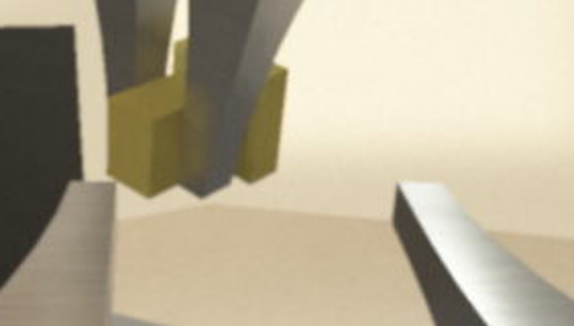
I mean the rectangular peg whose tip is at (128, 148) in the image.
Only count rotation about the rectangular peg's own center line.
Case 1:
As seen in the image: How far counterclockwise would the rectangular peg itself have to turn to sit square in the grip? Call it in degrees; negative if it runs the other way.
-3.3
